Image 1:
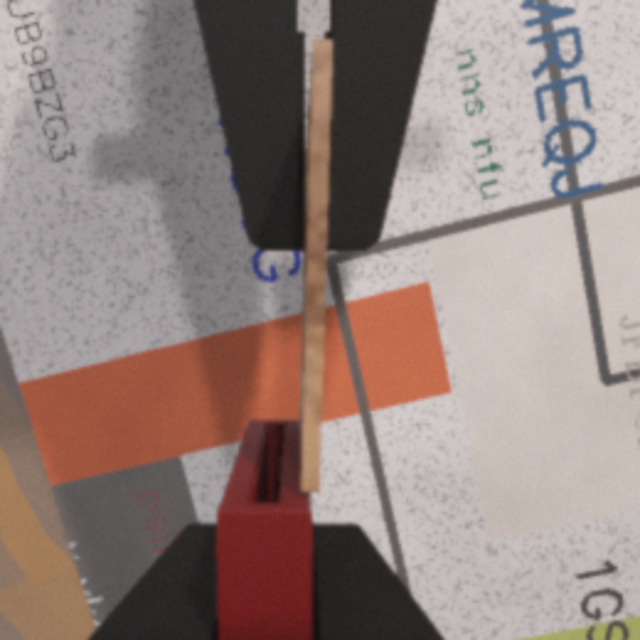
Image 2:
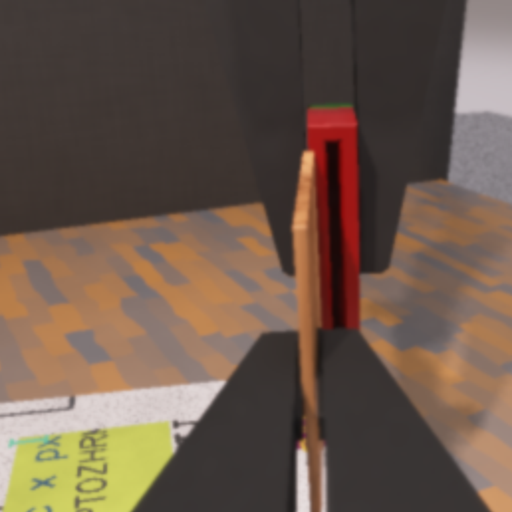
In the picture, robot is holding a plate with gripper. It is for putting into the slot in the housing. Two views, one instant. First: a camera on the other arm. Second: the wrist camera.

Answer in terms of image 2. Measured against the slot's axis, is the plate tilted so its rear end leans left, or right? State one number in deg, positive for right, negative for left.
-1

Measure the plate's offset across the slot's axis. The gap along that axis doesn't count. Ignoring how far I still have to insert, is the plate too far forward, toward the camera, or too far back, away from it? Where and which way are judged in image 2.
It's too far back.

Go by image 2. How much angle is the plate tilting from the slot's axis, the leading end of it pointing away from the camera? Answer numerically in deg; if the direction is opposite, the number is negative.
-1

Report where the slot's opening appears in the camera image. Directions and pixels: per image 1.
[272, 453]

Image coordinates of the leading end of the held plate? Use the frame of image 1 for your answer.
[307, 449]

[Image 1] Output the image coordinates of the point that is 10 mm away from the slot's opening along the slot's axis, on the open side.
[271, 388]

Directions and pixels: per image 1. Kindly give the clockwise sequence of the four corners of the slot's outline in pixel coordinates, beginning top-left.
[268, 422], [284, 422], [278, 502], [252, 502]

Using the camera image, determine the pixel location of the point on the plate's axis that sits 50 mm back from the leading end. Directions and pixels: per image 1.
[316, 104]

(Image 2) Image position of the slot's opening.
[336, 273]

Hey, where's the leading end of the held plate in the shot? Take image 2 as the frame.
[314, 279]

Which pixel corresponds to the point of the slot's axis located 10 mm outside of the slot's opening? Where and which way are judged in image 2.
[338, 290]

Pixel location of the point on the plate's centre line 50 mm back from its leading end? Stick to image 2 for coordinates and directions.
[308, 391]

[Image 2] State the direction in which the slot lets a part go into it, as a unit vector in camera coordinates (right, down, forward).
[-0.04, -0.42, 0.90]

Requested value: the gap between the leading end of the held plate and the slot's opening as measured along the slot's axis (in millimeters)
0.4 mm

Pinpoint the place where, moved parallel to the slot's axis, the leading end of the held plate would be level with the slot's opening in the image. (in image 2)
[314, 279]

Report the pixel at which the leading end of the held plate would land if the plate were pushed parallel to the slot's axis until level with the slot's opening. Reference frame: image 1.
[307, 452]
